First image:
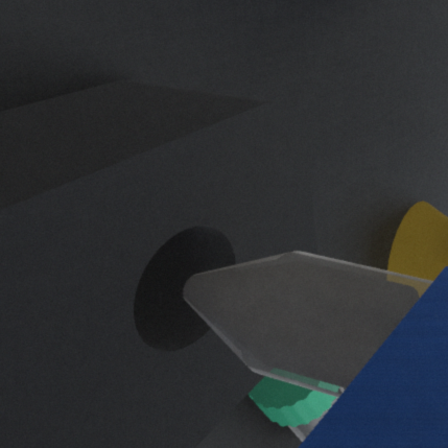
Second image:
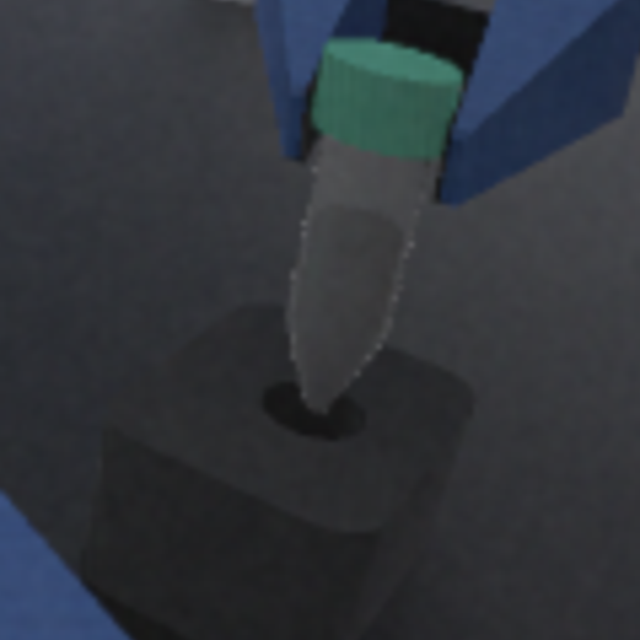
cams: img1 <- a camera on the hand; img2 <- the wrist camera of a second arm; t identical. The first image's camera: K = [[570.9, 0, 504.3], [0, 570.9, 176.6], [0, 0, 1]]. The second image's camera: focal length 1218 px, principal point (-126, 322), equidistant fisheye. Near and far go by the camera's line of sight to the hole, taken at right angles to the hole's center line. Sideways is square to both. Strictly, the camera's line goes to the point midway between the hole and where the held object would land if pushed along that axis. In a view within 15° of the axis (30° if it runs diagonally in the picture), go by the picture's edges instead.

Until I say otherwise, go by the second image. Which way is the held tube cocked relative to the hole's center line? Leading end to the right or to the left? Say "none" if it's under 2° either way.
none

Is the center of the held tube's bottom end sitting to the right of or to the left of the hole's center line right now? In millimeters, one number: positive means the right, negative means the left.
0.1
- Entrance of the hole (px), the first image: (190, 287)
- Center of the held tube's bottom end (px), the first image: (194, 288)
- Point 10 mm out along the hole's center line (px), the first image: (237, 300)
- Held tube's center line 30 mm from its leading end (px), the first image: (345, 327)
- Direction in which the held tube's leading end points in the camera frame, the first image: [-0.95, -0.16, 0.26]
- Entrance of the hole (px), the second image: (313, 409)
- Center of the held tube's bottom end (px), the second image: (315, 405)
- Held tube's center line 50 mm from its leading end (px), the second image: (371, 169)
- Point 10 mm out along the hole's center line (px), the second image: (325, 365)
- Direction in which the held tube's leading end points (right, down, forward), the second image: [-0.05, 0.88, 0.48]
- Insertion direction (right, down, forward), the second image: [-0.05, 0.88, 0.47]
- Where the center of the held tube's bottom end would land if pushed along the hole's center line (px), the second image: (314, 409)
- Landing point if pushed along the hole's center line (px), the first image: (190, 286)

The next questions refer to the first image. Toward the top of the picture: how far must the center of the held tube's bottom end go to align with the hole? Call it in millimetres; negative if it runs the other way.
-0.1
